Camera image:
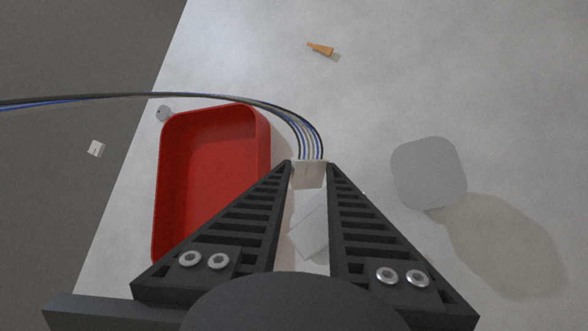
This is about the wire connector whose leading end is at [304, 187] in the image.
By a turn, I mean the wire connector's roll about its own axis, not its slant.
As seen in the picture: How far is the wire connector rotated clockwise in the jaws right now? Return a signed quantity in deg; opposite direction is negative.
-29
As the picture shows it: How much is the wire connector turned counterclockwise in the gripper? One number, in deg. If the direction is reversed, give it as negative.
+29
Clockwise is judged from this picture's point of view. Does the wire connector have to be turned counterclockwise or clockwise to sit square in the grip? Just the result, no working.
Clockwise
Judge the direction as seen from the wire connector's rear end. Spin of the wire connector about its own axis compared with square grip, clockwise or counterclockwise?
Counterclockwise
